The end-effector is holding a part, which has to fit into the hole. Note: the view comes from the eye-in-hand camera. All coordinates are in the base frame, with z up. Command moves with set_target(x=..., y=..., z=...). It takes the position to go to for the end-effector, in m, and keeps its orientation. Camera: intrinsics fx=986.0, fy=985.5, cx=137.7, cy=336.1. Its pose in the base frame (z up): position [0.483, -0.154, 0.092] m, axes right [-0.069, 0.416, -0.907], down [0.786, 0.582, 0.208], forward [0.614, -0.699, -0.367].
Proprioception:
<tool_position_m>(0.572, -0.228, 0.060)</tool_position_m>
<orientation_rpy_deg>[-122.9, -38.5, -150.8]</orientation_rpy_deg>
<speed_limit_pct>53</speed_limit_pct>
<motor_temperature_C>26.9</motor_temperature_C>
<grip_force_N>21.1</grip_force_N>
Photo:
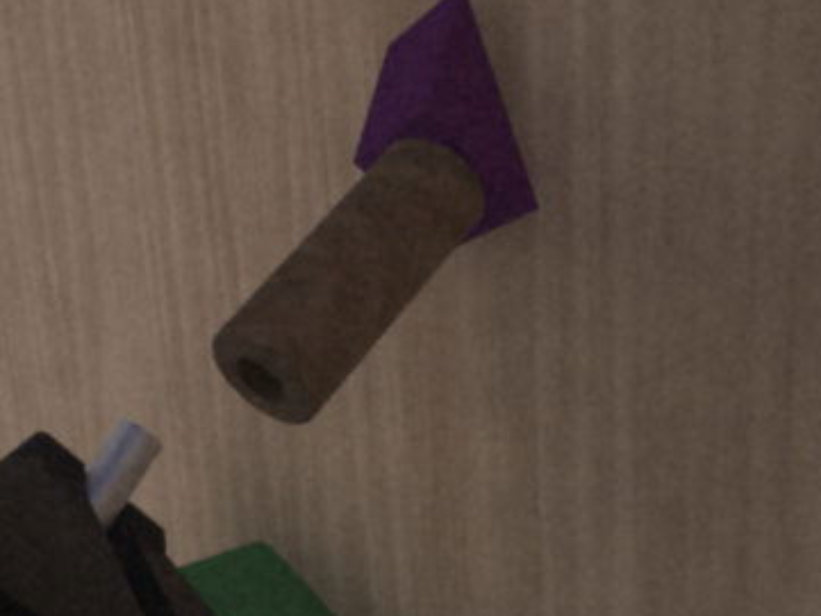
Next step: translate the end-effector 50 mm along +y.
set_target(x=0.572, y=-0.178, z=0.060)
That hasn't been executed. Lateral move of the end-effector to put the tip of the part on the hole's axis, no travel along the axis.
set_target(x=0.566, y=-0.218, z=0.058)
